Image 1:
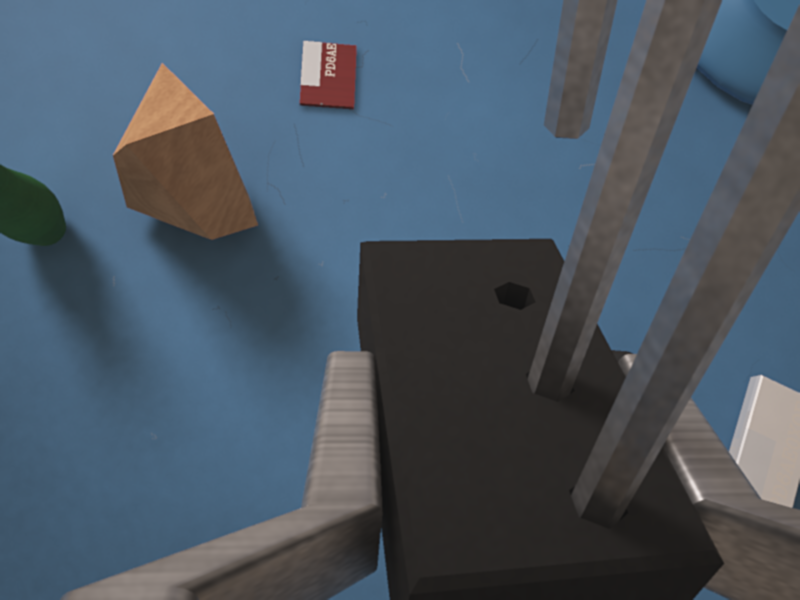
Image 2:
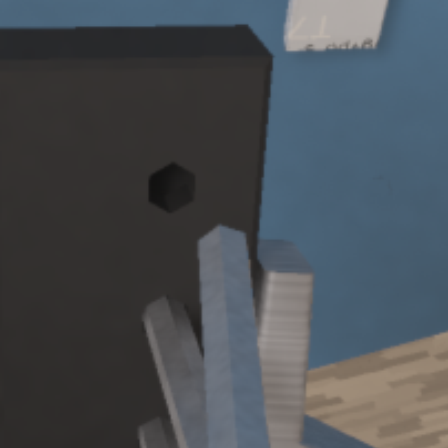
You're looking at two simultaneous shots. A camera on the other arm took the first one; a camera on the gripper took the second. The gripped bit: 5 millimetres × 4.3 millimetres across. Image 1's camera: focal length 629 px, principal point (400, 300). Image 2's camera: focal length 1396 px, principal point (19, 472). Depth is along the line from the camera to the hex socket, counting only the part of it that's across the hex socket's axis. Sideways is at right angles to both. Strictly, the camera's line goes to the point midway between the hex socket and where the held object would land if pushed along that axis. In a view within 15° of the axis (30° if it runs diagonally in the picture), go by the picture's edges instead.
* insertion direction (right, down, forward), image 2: [-0.04, -0.49, 0.87]
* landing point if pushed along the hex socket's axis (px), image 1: (523, 286)
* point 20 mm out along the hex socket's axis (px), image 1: (549, 160)
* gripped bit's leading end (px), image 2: (223, 247)
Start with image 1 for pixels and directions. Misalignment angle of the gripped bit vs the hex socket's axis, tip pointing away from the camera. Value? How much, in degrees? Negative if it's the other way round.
+8
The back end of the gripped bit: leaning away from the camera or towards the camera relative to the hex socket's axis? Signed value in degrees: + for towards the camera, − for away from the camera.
+8
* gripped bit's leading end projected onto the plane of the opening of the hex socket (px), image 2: (188, 172)
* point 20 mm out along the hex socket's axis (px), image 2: (199, 254)
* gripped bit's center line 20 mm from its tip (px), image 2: (232, 356)
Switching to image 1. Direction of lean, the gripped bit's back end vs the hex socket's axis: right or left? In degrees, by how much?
4 degrees left
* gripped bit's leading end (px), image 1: (565, 129)
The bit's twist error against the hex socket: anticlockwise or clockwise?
The twist error is anticlockwise.
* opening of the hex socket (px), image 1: (514, 295)
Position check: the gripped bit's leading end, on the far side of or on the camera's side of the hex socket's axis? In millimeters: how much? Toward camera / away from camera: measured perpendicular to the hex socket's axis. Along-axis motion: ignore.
2 mm to the far side
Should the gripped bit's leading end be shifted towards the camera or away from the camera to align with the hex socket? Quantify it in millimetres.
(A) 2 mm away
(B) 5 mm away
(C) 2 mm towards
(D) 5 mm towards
C
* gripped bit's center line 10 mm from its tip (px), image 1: (582, 41)
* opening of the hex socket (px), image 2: (171, 188)
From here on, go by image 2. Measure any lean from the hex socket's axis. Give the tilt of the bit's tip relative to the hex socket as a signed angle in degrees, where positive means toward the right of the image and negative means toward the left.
+9°
